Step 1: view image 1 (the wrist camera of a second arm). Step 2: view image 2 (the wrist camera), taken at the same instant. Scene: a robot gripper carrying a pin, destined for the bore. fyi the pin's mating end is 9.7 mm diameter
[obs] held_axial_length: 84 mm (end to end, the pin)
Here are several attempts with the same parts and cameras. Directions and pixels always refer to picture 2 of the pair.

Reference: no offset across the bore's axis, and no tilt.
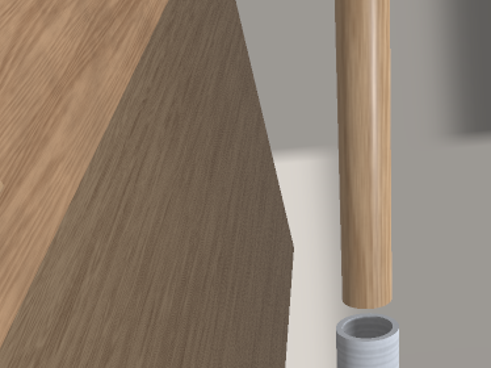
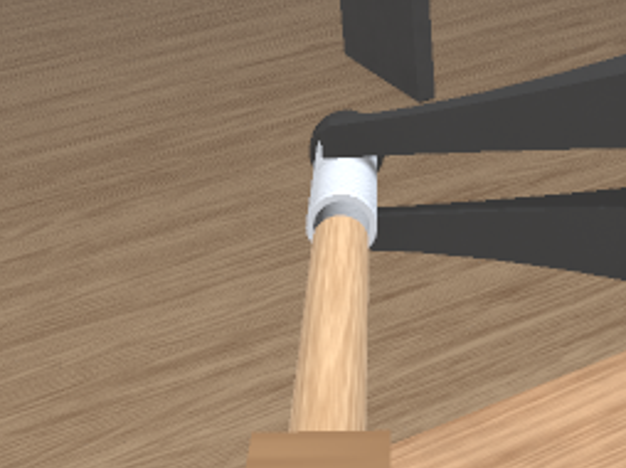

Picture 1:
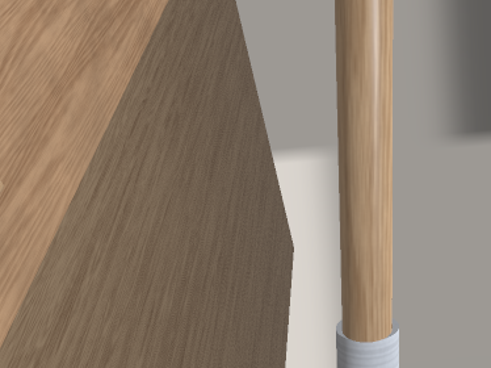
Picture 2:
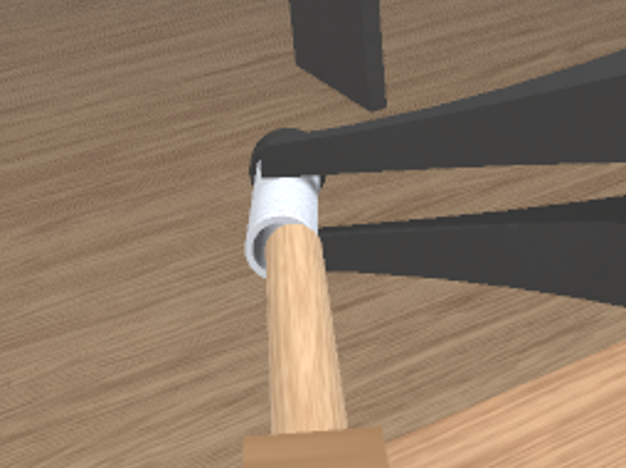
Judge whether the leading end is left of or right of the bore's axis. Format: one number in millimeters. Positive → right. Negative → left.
+2.1
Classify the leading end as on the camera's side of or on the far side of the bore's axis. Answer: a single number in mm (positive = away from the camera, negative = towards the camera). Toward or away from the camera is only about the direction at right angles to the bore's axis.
-0.3
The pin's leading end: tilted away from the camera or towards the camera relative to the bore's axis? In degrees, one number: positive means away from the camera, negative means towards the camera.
+1
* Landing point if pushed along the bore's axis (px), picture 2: (293, 248)

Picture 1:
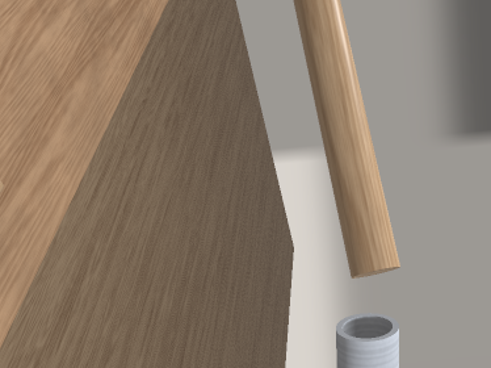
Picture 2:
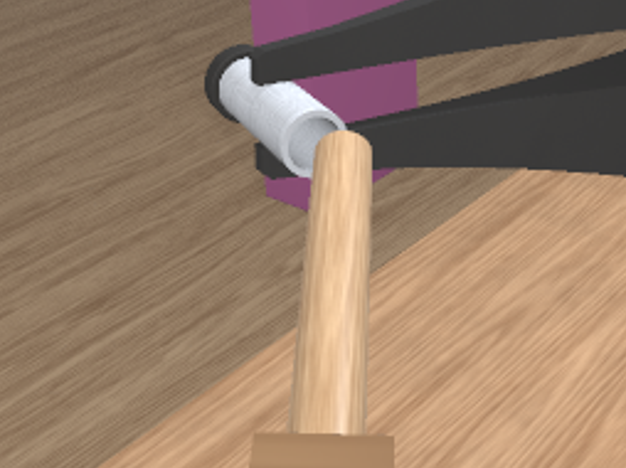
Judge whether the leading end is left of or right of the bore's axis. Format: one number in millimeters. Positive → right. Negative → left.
+0.5
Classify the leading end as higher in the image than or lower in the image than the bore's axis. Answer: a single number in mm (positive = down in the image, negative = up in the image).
-1.8
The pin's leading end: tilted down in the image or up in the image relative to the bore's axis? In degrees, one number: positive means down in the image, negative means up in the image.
-13
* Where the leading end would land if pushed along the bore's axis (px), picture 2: (317, 133)

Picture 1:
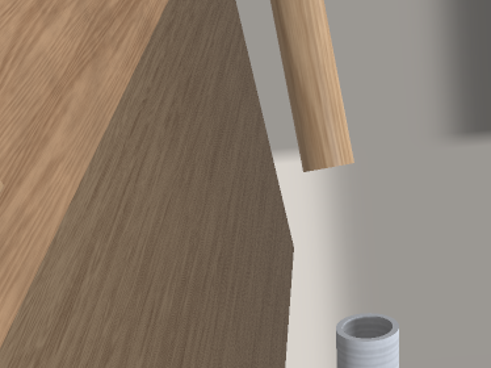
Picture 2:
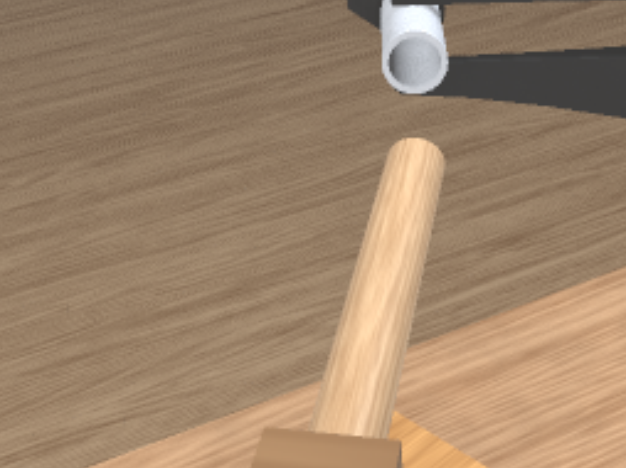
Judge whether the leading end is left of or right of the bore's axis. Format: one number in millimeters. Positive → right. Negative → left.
-1.4
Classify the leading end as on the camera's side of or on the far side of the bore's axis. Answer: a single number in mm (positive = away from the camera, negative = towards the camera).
+6.8
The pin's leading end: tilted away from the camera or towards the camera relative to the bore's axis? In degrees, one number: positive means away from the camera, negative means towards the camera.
-10
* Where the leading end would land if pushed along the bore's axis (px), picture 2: (410, 96)

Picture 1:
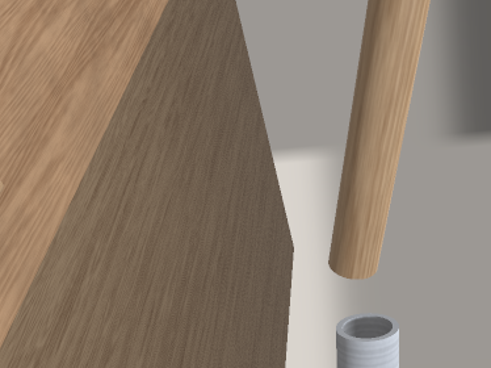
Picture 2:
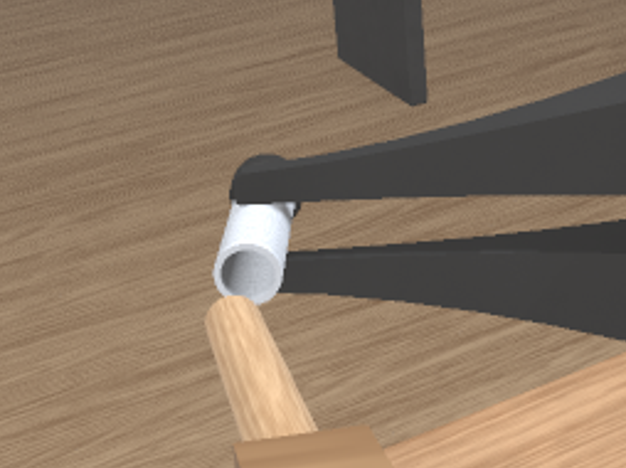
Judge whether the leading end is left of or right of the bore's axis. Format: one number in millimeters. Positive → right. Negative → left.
-0.6
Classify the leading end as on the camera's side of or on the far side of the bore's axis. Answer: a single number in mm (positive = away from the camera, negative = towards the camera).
+3.0
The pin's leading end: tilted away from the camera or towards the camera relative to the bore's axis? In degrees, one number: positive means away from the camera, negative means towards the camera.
+14
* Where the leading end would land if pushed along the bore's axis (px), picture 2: (241, 288)
